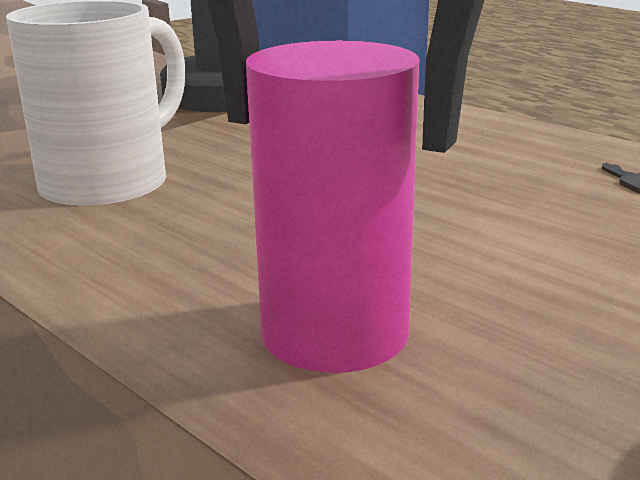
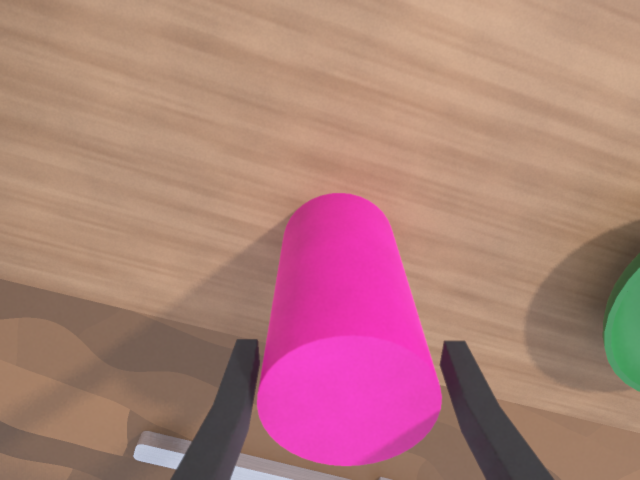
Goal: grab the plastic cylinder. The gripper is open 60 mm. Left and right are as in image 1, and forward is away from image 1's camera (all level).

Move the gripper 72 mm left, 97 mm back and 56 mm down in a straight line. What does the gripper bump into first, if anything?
Nothing
